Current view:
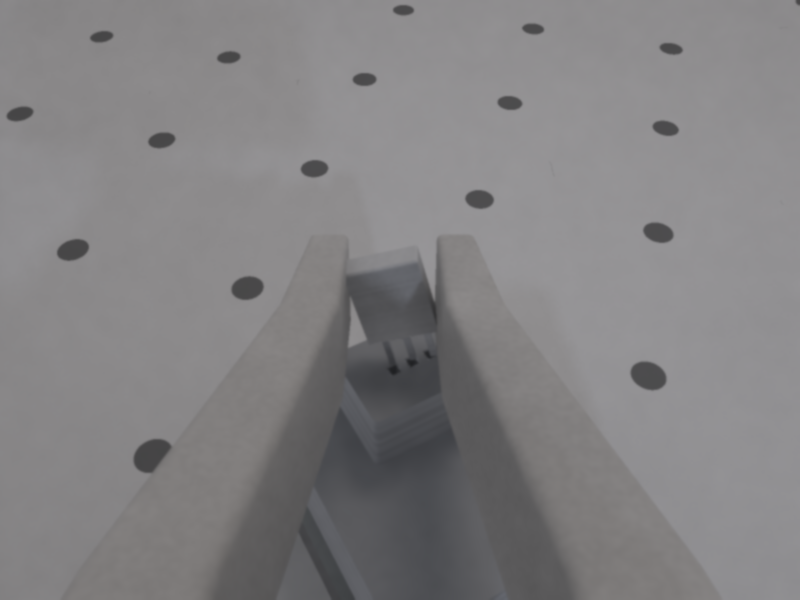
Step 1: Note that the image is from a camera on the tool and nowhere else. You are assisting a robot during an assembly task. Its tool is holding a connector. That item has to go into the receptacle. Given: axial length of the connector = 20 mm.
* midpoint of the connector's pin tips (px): (413, 357)
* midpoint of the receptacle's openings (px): (412, 361)
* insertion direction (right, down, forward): [-0.01, 0.66, 0.75]
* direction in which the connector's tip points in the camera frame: [0.26, 0.77, 0.59]
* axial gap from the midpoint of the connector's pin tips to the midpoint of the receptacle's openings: 1.3 mm
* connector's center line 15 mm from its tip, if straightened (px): (415, 297)
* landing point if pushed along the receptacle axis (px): (413, 362)
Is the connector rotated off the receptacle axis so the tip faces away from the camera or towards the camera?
towards
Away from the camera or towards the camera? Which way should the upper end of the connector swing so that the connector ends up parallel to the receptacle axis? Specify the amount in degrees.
10° towards
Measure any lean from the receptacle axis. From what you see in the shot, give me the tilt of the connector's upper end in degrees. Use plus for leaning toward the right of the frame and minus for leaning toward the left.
-16°
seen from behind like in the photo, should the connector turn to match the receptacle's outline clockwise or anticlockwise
anticlockwise
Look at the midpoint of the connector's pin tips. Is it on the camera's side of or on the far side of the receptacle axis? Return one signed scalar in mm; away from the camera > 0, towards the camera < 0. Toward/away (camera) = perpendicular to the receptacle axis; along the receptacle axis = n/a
-0.2
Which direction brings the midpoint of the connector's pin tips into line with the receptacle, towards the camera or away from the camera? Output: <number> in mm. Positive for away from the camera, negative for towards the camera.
0.2
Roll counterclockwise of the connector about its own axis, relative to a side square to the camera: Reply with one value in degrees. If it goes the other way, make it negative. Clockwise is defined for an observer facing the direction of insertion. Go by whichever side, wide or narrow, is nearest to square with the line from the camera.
-13
